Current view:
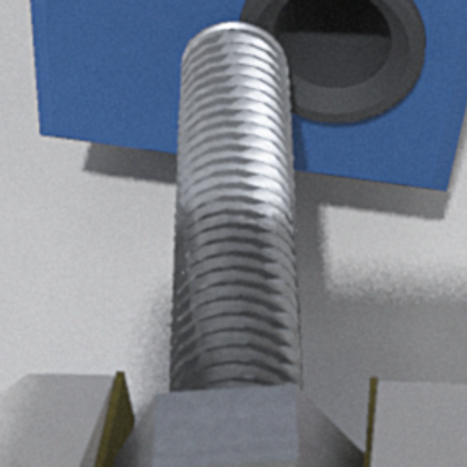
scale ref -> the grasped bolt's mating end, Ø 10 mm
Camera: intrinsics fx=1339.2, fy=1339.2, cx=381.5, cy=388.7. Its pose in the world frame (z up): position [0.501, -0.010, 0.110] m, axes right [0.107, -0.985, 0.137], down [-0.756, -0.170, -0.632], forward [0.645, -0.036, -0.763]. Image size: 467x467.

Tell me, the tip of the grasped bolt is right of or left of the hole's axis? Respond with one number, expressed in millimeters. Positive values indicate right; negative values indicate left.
-8.6
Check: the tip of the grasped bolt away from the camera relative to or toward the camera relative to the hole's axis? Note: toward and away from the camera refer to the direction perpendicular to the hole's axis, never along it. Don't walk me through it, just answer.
Away
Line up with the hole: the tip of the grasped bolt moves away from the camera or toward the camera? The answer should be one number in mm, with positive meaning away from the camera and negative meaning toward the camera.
-1.7
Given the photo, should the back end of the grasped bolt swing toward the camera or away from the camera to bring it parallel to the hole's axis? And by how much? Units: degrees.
Away, 3°
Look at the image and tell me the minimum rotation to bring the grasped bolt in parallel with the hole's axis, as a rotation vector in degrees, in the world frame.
[0, -3, -7]
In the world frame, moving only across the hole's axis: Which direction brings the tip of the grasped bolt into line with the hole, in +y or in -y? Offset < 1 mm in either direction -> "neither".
-y
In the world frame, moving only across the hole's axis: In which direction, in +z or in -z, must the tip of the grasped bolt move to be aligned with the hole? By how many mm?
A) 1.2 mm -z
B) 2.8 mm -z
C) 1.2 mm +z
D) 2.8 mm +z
C
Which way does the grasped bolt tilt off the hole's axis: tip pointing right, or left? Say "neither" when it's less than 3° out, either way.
Left
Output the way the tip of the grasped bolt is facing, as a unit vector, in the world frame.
[0.98, 0.18, -0.04]
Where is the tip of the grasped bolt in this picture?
(234, 65)
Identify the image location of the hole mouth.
(330, 50)
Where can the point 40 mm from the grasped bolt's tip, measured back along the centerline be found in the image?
(236, 387)
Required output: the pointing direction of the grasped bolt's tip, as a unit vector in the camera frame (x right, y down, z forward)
[-0.08, -0.75, 0.66]
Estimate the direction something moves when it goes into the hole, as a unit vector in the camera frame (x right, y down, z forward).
[0.05, -0.77, 0.64]
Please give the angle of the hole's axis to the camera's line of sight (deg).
36°
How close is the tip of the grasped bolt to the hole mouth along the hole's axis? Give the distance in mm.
2.6 mm
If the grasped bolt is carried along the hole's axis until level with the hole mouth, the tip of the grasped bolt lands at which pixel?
(238, 48)
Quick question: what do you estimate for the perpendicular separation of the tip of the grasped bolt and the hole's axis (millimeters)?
8.7 mm
